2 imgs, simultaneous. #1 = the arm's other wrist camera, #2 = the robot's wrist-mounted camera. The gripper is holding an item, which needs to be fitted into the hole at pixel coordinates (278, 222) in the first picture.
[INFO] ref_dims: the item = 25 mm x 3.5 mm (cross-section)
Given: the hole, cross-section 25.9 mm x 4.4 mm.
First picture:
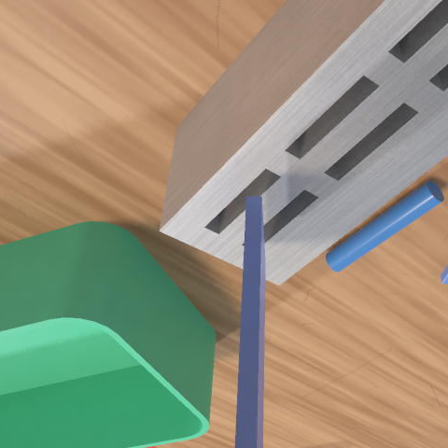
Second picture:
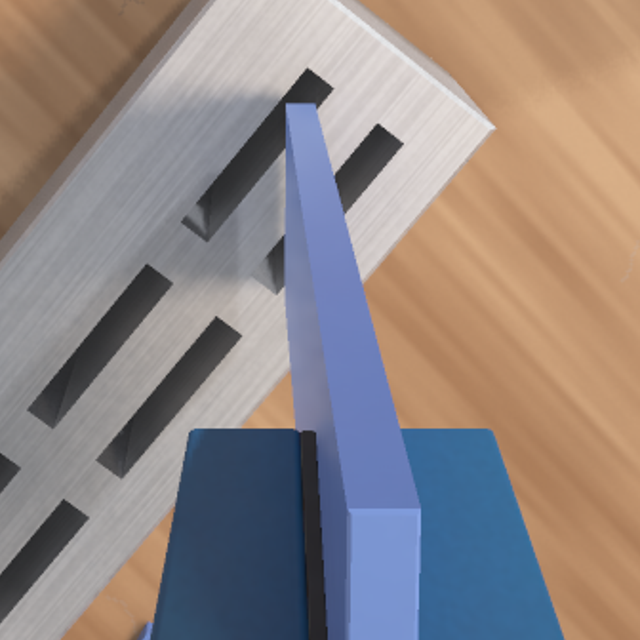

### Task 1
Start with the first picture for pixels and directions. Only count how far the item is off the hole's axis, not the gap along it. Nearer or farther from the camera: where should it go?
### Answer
farther
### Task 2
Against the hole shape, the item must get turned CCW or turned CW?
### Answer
CW
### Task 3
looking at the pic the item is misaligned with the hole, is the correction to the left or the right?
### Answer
to the right
